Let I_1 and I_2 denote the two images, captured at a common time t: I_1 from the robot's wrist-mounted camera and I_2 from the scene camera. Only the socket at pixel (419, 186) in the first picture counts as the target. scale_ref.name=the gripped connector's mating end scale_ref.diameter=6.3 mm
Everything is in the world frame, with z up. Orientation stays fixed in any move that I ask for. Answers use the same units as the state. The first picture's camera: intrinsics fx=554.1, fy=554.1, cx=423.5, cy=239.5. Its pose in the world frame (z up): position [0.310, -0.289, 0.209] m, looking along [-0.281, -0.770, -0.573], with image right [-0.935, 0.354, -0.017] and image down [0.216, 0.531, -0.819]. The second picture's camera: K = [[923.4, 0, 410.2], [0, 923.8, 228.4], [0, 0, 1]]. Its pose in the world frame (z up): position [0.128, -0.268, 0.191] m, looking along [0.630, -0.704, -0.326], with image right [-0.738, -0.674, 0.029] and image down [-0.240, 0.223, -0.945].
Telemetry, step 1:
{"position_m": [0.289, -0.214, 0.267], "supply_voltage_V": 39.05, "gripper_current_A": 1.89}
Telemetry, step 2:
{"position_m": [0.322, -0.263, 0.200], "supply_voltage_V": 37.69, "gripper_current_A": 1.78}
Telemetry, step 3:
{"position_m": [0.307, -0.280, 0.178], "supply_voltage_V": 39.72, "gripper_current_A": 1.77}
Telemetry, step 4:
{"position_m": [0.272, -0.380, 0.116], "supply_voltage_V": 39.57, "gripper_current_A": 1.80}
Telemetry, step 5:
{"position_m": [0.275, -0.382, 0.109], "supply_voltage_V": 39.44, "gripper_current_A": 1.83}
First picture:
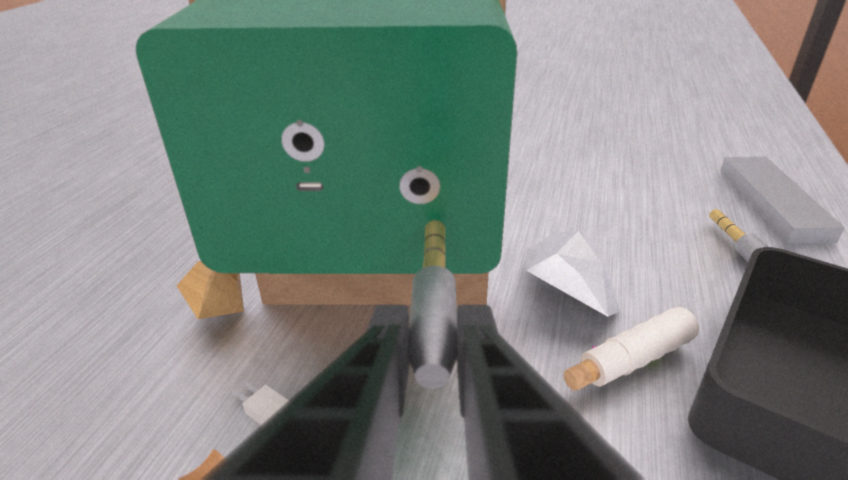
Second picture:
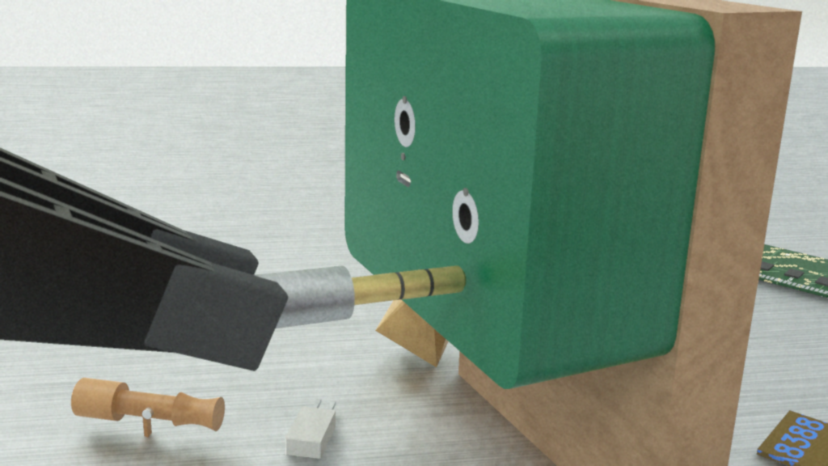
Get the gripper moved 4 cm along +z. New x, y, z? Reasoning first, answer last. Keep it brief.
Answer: Now at [0.275, -0.382, 0.109]
Move by [0.000, 0.000, 0.040]
x: 0.275 + 0.000 = 0.275
y: -0.382 + 0.000 = -0.382
z: 0.109 + 0.040 = 0.149
So: [0.275, -0.382, 0.149]
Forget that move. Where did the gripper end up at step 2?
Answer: [0.322, -0.263, 0.200]
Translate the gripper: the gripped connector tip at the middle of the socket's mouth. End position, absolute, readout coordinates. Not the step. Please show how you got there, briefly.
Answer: Now at [0.275, -0.382, 0.109]
Move by [0.003, -0.004, 0.014]
x: 0.275 + 0.003 = 0.278
y: -0.382 - 0.004 = -0.386
z: 0.109 + 0.014 = 0.123
So: [0.278, -0.386, 0.123]
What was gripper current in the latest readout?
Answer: 1.83 A
